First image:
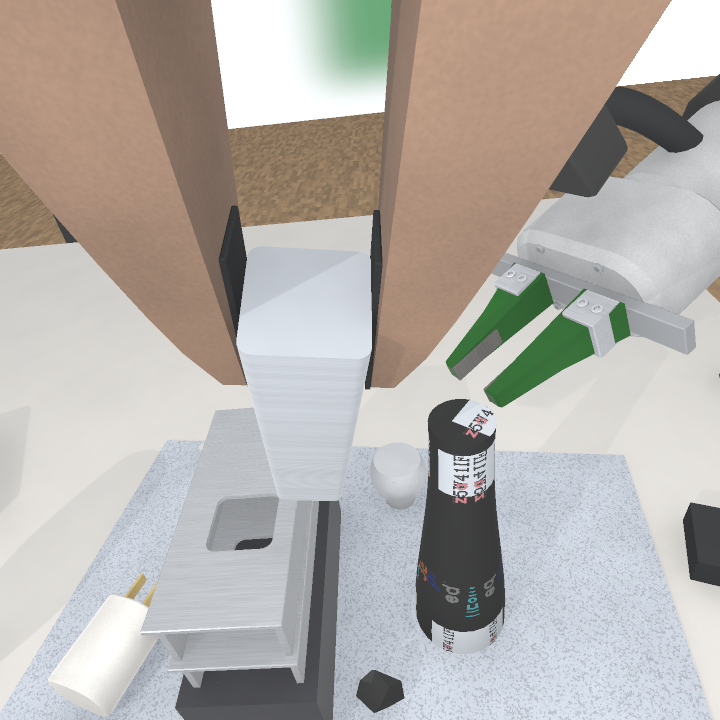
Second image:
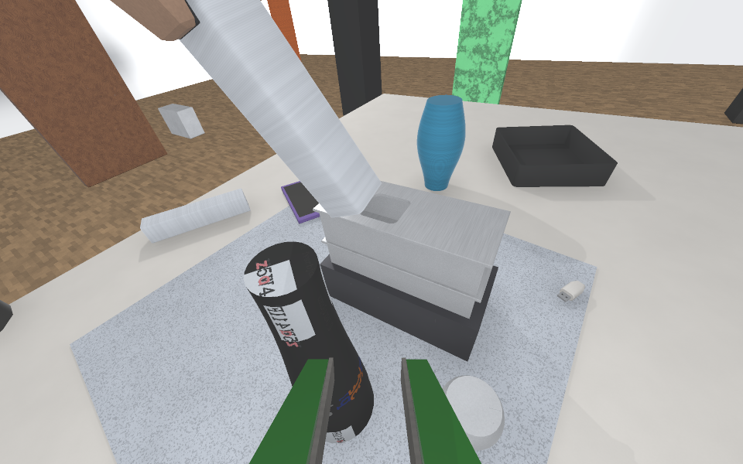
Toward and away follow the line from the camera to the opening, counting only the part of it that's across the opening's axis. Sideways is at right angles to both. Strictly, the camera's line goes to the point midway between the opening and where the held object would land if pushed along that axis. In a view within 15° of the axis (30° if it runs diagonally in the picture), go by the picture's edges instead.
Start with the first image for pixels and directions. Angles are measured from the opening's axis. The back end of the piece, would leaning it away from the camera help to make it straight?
Yes
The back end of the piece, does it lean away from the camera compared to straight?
No
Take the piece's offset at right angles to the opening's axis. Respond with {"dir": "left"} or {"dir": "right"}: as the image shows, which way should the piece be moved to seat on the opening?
{"dir": "left"}
